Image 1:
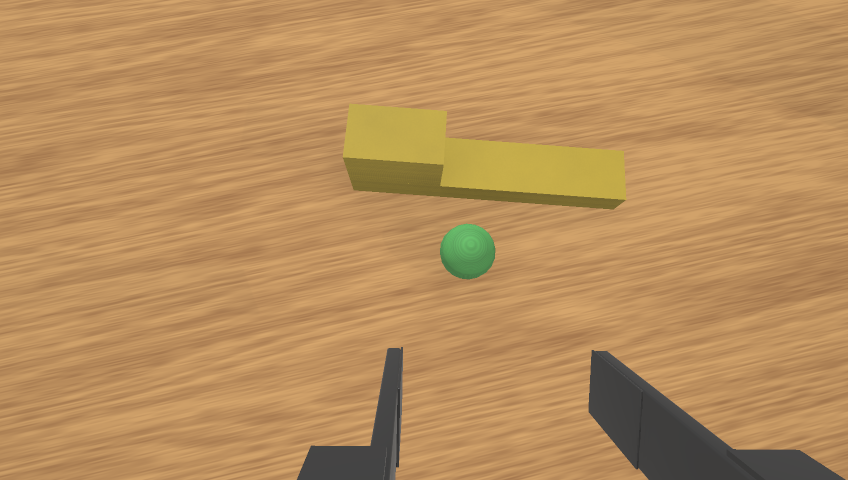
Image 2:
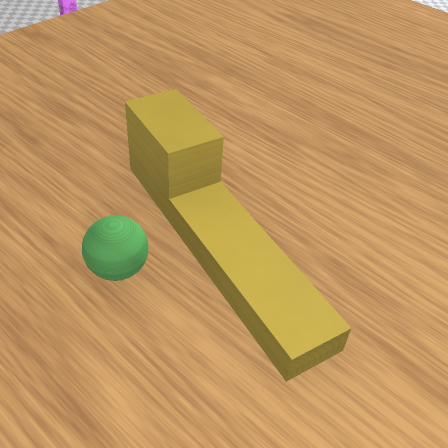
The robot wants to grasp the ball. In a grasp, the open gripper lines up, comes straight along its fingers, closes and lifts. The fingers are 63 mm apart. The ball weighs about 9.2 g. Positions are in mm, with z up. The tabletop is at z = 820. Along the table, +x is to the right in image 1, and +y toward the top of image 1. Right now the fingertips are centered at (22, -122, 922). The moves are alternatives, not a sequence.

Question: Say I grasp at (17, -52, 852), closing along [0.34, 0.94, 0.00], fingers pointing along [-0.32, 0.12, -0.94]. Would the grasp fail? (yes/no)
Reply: yes

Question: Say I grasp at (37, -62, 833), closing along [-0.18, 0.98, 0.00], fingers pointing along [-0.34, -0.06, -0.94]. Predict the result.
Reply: It's held firmly, and lifts cleanly.

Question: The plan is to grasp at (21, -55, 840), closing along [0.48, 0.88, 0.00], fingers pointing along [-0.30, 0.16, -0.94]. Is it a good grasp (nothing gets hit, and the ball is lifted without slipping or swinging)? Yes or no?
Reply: Yes

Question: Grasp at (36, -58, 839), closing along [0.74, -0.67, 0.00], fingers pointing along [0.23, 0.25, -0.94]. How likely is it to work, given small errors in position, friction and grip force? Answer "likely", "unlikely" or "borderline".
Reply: likely

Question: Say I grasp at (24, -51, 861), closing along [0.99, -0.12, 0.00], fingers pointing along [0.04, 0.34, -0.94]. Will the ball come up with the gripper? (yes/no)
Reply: no

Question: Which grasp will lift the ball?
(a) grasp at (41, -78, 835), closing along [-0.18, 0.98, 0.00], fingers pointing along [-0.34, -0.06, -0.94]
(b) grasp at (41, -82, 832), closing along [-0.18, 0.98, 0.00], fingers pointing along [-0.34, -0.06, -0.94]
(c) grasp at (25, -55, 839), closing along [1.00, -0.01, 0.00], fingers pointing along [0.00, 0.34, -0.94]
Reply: (c)

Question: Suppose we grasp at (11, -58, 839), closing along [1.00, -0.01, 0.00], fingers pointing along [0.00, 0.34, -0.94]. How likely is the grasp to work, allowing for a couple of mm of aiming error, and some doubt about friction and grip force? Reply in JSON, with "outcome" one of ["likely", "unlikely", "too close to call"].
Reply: {"outcome": "too close to call"}

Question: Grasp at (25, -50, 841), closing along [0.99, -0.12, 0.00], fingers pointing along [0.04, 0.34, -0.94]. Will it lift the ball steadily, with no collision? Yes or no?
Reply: Yes
